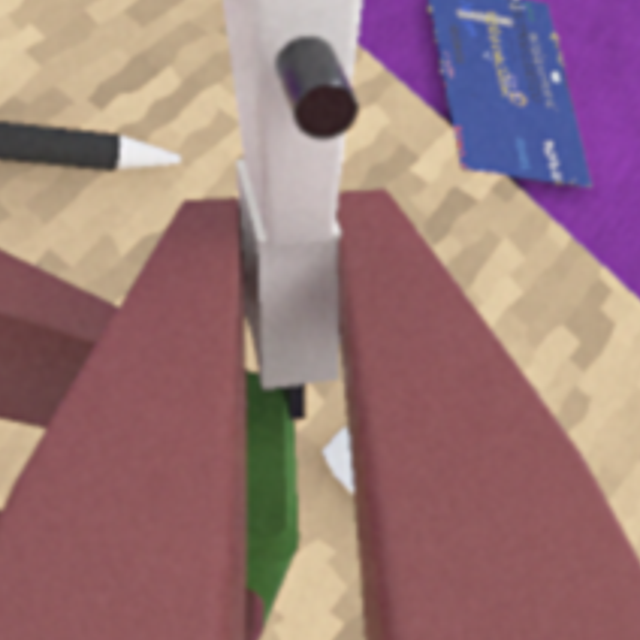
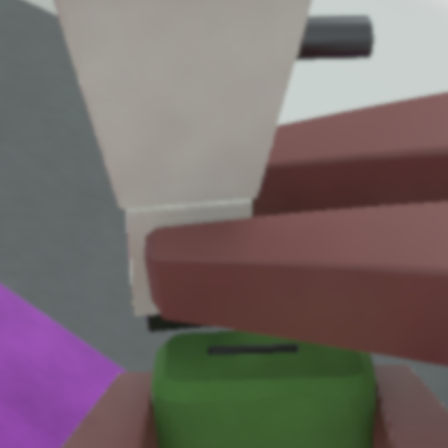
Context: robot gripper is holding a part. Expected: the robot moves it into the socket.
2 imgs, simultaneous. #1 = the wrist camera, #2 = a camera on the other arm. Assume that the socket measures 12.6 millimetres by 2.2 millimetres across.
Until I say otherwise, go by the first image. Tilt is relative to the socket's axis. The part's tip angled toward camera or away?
away
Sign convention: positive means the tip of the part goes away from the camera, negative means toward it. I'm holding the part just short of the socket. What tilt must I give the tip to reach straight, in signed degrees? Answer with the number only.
-8
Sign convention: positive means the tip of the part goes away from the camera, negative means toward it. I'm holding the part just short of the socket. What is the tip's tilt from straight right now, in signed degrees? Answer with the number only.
8
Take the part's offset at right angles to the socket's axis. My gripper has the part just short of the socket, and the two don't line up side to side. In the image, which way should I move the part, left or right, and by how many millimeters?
Left, 3.9 mm
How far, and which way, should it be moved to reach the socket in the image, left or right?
3.9 mm left
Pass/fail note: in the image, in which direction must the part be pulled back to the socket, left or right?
Left
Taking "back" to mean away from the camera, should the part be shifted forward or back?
forward
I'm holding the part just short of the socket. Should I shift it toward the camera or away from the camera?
I should shift it toward the camera.
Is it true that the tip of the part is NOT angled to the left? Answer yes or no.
yes
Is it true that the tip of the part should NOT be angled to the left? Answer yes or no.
no
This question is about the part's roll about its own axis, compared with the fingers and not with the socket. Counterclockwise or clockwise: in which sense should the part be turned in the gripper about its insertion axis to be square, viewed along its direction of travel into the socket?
Clockwise
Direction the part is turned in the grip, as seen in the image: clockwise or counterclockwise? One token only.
counterclockwise
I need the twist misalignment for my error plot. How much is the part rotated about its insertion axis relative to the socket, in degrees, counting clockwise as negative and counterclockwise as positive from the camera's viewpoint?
9°
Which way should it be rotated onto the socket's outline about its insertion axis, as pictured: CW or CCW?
CW
